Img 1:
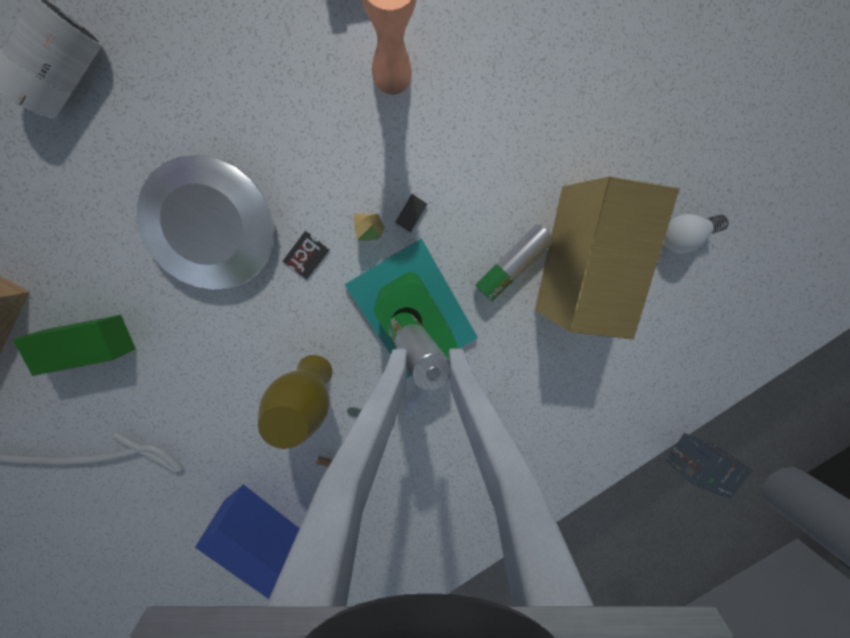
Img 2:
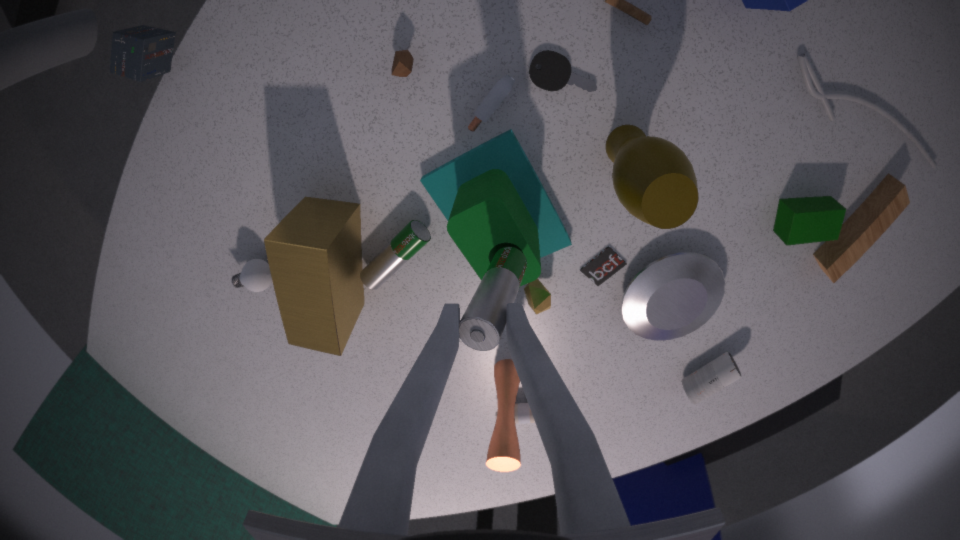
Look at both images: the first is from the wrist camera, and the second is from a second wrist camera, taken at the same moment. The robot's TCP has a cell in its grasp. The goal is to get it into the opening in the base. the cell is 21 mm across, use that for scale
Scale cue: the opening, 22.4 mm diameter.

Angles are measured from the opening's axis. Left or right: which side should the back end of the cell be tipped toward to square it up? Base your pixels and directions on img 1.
Left

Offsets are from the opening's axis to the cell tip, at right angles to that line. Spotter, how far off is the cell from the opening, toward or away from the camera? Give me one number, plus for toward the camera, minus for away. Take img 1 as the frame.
-1.3 mm

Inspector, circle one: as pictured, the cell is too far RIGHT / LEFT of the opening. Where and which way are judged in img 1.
Left

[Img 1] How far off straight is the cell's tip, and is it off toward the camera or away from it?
4°, toward the camera

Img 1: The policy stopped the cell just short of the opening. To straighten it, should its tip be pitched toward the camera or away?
Its tip should be pitched away from the camera.
